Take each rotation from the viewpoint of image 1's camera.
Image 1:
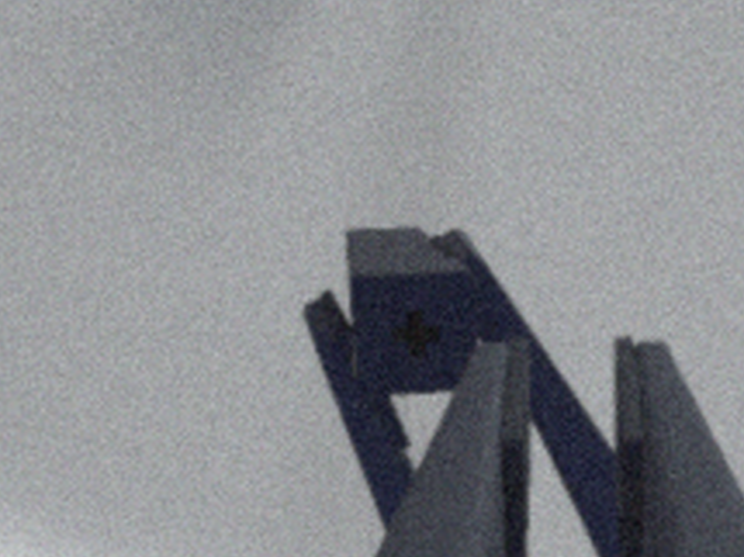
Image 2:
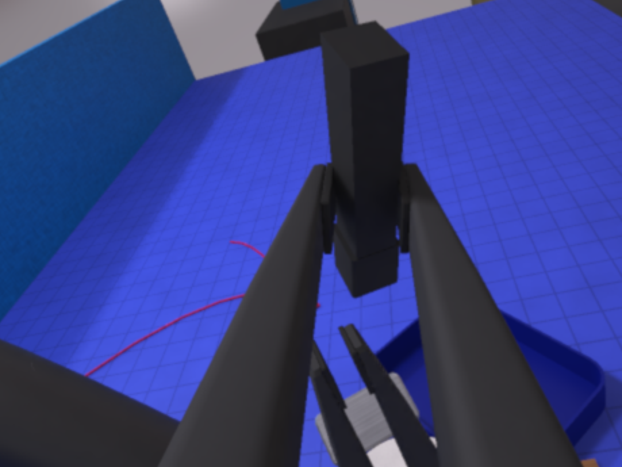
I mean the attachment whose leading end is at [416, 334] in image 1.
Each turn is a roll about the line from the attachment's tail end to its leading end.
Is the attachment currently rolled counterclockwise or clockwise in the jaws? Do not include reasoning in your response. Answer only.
clockwise

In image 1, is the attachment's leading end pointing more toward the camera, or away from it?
toward

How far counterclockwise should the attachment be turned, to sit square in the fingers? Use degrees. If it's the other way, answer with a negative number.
24.3
